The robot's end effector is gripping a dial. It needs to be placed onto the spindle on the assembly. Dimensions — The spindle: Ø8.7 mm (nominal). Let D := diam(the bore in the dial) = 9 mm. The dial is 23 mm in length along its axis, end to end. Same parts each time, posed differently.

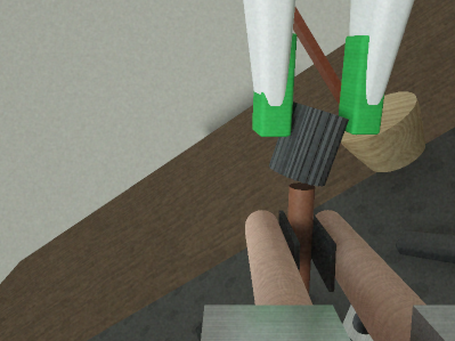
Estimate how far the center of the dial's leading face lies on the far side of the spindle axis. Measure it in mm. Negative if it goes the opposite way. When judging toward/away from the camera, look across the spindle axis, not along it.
0.5
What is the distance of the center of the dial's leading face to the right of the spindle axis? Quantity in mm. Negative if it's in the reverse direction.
-2.0
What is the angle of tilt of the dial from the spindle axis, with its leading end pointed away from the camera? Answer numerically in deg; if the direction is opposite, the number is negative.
-5
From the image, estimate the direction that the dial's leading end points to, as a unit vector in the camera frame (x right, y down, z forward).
[-0.30, 0.94, 0.16]

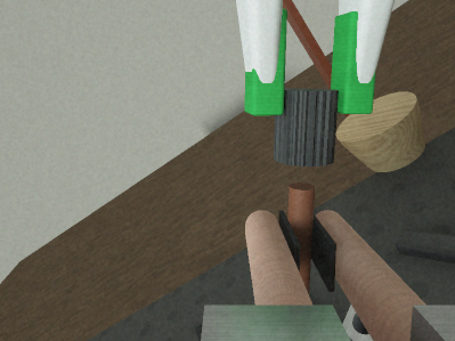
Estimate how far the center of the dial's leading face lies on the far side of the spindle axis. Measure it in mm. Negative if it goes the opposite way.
0.0
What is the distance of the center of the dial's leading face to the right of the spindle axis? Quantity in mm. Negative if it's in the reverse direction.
0.0
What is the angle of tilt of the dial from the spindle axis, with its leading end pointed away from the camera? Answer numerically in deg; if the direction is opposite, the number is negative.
0
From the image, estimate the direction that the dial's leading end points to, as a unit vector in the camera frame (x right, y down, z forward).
[-0.01, 0.98, 0.20]

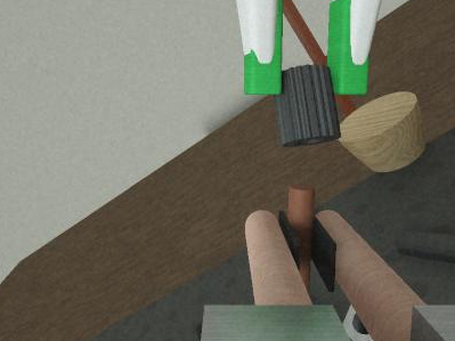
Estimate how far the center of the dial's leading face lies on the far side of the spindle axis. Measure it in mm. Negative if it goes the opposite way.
0.8
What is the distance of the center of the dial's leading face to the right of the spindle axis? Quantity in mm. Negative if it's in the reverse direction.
2.1
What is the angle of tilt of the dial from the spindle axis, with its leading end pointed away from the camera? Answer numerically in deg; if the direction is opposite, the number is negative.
-18
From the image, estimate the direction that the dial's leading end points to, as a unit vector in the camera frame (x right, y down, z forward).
[0.12, 0.98, -0.14]

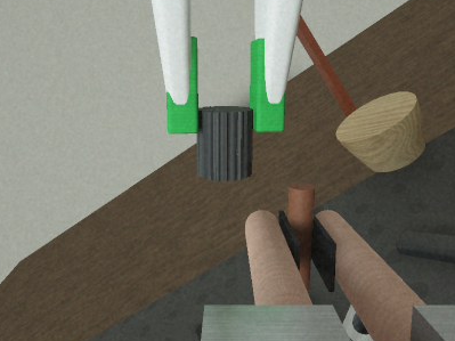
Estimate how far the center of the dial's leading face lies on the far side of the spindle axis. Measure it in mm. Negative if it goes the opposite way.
5.9
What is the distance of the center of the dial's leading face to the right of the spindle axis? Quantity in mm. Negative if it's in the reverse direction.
-27.2
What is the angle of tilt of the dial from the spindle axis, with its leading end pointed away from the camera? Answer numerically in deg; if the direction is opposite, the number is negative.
1
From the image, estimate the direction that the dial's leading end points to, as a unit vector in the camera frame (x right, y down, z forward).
[0.00, 0.97, 0.23]

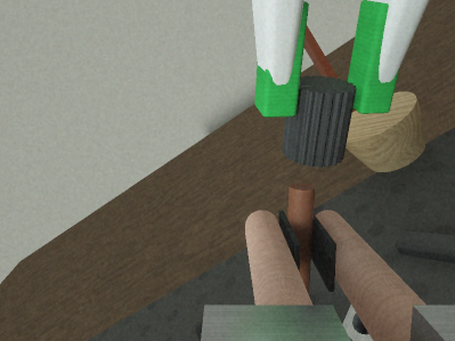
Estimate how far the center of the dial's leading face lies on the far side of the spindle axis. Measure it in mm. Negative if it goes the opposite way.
-1.8
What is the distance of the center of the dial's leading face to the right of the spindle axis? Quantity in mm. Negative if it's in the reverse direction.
2.8
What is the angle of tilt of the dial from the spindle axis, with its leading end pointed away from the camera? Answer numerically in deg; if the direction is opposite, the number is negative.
14
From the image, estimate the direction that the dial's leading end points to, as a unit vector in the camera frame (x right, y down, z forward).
[-0.03, 0.90, 0.44]

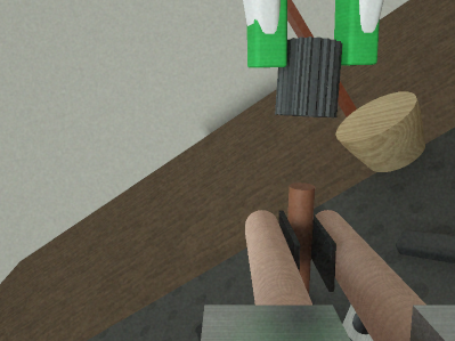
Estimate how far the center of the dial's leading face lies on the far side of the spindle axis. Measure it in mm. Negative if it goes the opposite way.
0.0
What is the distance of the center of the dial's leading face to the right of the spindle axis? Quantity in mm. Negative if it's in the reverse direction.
0.0
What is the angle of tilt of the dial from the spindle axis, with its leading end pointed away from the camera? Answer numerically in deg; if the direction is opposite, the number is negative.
-8
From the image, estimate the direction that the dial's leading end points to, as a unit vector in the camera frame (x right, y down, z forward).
[-0.06, 1.00, 0.08]

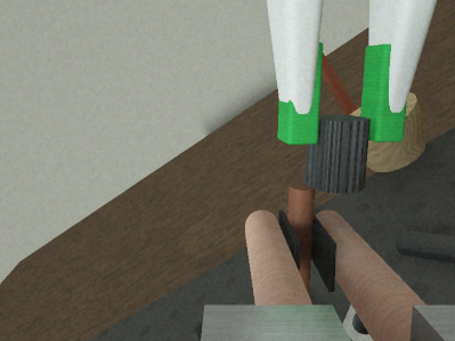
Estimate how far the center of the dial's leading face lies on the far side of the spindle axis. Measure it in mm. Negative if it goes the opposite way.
4.2
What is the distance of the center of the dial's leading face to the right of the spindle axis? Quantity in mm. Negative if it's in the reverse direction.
10.6
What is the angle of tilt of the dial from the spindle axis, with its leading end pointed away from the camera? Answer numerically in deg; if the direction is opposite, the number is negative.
0
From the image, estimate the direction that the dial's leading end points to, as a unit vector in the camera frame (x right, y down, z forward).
[-0.01, 0.98, 0.20]

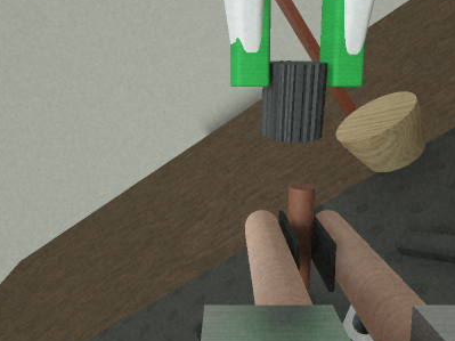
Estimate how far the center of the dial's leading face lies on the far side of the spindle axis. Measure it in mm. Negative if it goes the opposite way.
-1.4
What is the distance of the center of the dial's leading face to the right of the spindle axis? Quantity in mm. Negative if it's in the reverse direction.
-4.3
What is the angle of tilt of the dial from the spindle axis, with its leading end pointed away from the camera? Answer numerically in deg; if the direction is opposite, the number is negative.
5
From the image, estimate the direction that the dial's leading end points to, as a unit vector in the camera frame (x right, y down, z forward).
[-0.01, 0.96, 0.29]
